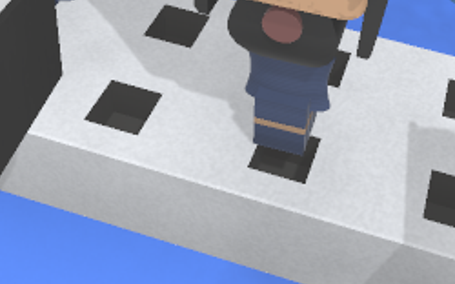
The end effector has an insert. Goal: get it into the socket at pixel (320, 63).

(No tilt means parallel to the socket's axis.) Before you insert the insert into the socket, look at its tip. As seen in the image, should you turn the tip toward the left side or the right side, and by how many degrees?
The left side, 2 degrees
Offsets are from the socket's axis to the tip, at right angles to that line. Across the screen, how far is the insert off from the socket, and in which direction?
4.8 mm to the left
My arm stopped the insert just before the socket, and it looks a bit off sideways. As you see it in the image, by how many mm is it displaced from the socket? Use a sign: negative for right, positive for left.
+4.8 mm
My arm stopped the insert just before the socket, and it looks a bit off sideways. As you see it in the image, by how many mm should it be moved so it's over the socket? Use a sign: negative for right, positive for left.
-4.8 mm
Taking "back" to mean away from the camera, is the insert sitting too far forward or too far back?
too far forward
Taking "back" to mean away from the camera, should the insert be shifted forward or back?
back
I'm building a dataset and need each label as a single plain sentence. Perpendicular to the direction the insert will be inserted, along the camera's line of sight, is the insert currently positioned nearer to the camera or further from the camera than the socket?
It is positioned nearer to the camera.
